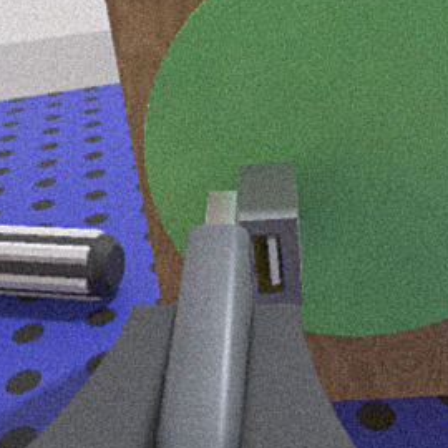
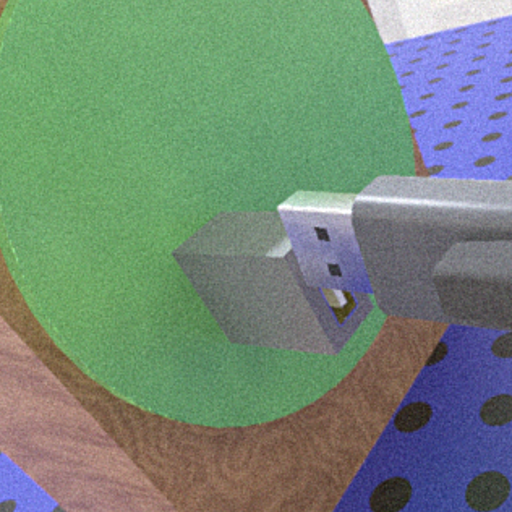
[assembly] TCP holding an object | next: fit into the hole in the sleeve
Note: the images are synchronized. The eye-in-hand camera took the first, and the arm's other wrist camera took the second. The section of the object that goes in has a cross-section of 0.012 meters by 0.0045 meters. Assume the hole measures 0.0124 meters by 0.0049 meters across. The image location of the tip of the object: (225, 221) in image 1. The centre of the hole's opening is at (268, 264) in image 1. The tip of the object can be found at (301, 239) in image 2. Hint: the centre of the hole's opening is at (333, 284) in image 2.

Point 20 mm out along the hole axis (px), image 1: (266, 339)
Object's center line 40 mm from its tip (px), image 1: (207, 428)
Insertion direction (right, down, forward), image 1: [0.00, -0.43, 0.90]
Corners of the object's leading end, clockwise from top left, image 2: (275, 207), (297, 189), (325, 267), (306, 287)
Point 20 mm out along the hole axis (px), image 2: (448, 291)
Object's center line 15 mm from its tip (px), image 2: (403, 248)
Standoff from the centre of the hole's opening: 5.4 mm
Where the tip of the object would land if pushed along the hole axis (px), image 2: (270, 238)
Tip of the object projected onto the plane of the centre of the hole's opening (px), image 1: (227, 204)
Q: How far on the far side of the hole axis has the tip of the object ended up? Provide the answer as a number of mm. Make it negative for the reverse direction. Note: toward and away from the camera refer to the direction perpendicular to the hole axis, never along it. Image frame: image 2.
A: -12.7
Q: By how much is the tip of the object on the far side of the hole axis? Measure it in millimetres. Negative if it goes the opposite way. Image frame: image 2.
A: -12.7
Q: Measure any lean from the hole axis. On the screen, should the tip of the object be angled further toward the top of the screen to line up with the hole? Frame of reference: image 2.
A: No
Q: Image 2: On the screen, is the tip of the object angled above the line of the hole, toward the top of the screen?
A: Yes
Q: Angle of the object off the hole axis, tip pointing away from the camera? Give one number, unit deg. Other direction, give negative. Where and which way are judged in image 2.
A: -4
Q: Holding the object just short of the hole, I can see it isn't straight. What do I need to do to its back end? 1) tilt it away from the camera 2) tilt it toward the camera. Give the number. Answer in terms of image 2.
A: 2
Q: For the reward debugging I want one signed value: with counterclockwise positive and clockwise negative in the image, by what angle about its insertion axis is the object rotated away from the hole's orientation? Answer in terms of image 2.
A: -4°
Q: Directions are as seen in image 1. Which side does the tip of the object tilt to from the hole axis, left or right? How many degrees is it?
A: Left, 2 deg
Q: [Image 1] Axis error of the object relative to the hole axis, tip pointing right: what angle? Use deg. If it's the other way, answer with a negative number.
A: -2
